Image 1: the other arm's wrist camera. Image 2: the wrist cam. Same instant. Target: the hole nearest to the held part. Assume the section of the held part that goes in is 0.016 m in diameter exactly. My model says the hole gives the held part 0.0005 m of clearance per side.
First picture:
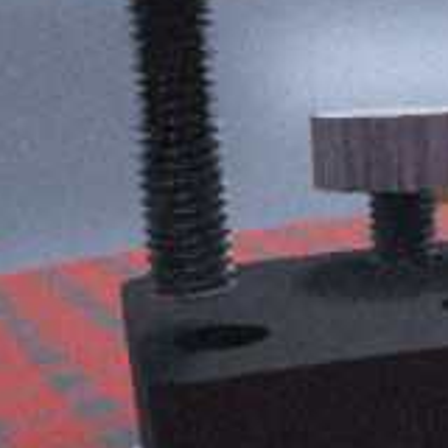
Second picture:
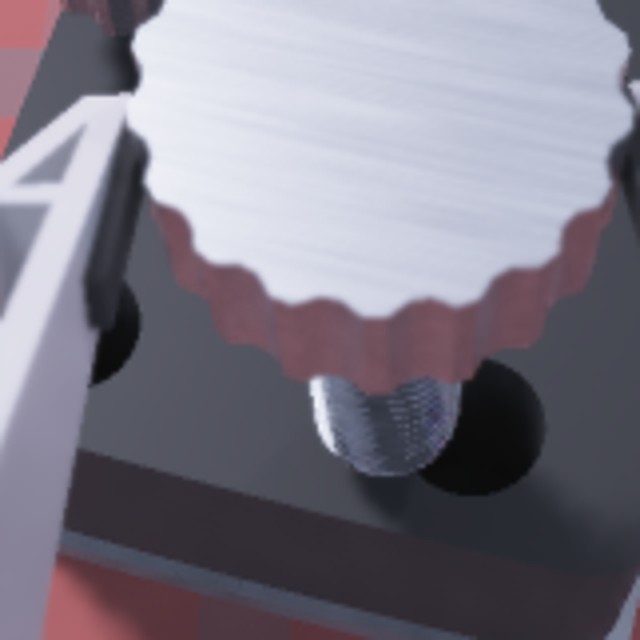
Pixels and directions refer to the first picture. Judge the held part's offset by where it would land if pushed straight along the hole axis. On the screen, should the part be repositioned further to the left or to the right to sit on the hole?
It should be repositioned further to the right.

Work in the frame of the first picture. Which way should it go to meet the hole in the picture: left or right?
Right

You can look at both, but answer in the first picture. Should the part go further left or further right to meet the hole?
right

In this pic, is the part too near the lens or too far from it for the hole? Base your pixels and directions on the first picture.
Too far

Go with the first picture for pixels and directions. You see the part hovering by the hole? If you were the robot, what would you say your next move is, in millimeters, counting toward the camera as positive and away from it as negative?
+9 mm
